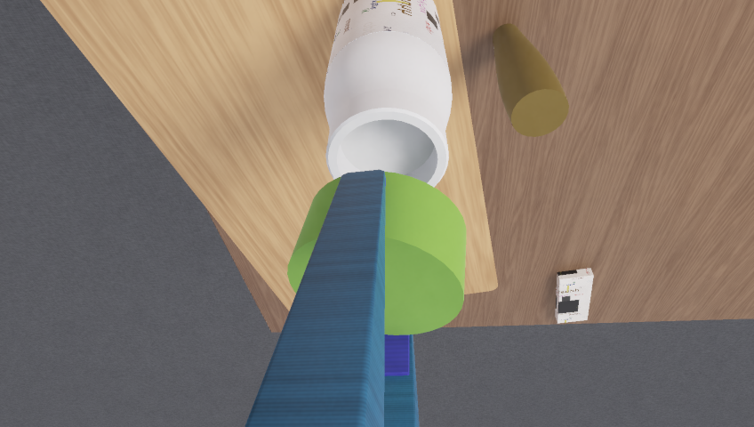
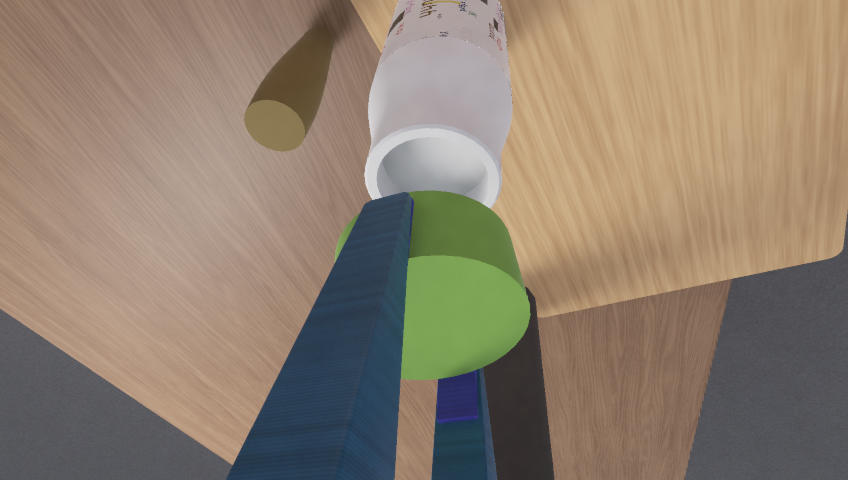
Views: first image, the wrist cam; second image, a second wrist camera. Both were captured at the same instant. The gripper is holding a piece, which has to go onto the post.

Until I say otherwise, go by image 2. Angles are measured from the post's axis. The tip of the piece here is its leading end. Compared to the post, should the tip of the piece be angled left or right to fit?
Right.

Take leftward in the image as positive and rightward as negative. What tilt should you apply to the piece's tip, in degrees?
-8°

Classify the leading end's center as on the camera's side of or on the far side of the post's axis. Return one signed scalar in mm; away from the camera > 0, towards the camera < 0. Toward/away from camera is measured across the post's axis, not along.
0

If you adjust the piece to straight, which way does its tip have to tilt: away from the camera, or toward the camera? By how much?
Toward the camera, 4 degrees
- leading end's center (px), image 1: (386, 229)
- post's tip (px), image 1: (387, 162)
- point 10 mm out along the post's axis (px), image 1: (386, 177)
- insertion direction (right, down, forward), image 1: [0.02, -0.70, 0.71]
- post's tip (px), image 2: (432, 184)
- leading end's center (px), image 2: (424, 259)
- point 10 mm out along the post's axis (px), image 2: (430, 202)
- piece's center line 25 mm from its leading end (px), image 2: (430, 323)
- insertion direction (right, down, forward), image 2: [0.07, -0.71, 0.70]
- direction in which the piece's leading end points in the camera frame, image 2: [-0.07, -0.67, 0.74]
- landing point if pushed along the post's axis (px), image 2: (432, 183)
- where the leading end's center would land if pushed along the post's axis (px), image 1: (387, 162)
